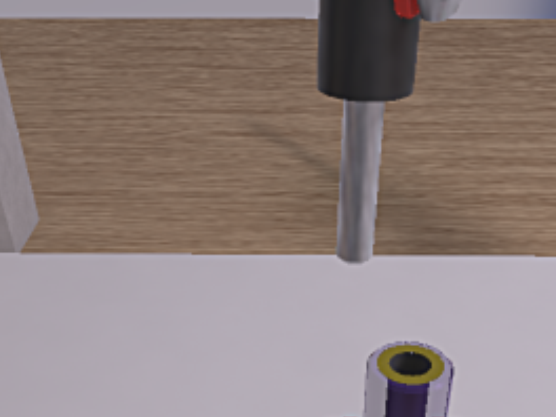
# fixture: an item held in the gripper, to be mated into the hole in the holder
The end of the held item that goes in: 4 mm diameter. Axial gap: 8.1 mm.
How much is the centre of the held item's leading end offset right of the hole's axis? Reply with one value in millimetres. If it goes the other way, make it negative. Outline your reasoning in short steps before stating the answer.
Tip at [353, 258], hole at [410, 364]
Gap along the axis ≈ 8.1 mm
Pushed straight in, it lands at [351, 321]
Its miss has a component of 61.8 px left
Scale that way ≈ 8.89 px/mm
Offset = 61.8 / 8.89 = 7.0 mm
So: -7.0

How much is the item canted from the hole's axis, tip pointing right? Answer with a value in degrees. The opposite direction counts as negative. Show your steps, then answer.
Tip at [353, 258]
20 mm back along its center line: [366, 65]
If it were straight, that would be at [361, 67]
The difference has a component of 4.2 px right
At about 10.6 px/mm, that's 4.2 / 10.6 = 0.4 mm
Its rear end leans asin(0.4 / 20) = 1° that way, so its tip points left
So: -1

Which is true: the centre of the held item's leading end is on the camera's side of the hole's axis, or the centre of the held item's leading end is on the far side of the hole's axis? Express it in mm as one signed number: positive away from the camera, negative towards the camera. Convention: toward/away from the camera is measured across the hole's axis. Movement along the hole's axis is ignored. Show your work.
Tip at [353, 258], hole at [410, 364]
Gap along the axis ≈ 8.1 mm
Pushed straight in, it lands at [351, 321]
Its miss has a component of 39.2 px away from the camera
Scale that way ≈ 4.96 px/mm
Offset = 39.2 / 4.96 = 7.9 mm
So: 7.9
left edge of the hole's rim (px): [389, 362]
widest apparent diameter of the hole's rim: 43 px
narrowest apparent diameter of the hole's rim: 25 px
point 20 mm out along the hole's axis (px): [428, 187]
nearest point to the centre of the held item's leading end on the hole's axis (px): [416, 299]
